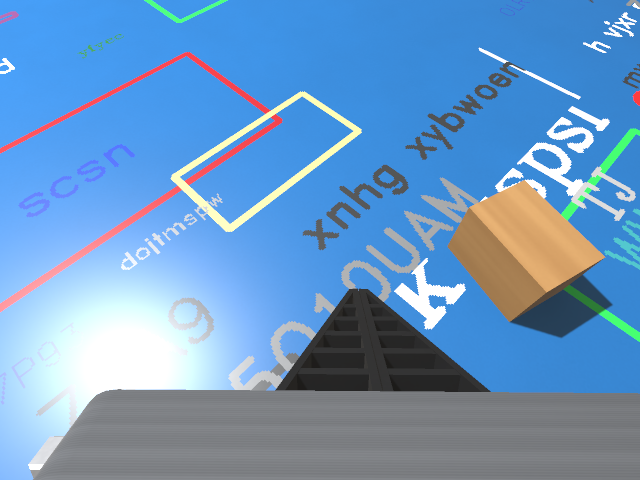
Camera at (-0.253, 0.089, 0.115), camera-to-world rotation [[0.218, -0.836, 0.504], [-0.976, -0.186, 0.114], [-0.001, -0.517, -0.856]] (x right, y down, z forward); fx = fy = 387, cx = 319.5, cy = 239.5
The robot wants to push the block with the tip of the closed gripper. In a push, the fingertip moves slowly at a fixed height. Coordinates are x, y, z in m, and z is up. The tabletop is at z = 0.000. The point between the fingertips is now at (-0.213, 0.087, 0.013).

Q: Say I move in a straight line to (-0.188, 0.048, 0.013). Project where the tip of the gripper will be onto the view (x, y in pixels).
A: (502, 256)

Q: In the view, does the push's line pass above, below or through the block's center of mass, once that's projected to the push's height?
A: Through it

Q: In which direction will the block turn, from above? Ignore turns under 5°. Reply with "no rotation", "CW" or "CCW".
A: no rotation

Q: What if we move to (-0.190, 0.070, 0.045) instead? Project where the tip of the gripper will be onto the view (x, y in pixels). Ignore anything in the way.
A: (459, 182)

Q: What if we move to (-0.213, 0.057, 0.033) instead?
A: (497, 304)

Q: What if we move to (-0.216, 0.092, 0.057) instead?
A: (348, 227)

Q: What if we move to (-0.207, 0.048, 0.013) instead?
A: (503, 319)
